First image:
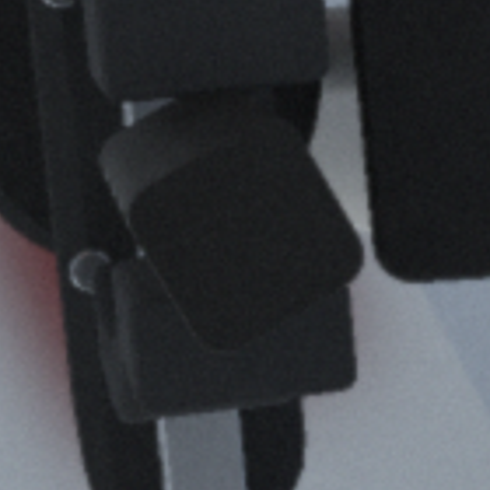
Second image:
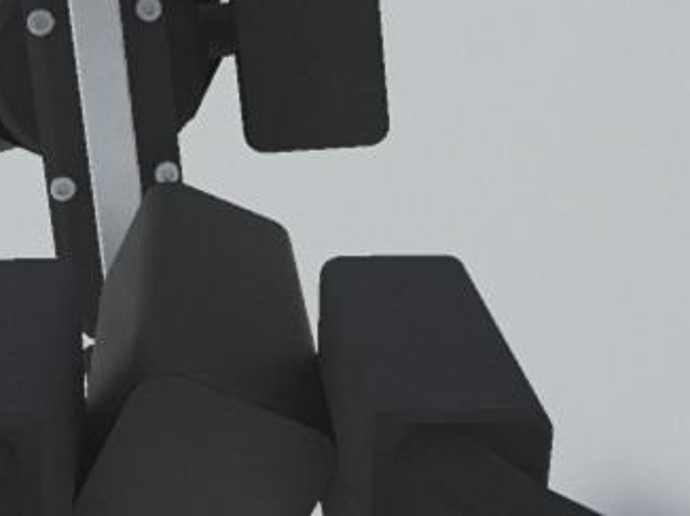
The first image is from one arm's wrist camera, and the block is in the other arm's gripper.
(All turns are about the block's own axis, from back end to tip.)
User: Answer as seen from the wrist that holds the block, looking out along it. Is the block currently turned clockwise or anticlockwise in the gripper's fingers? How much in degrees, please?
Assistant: 25 degrees clockwise

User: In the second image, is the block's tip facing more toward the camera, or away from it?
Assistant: Away
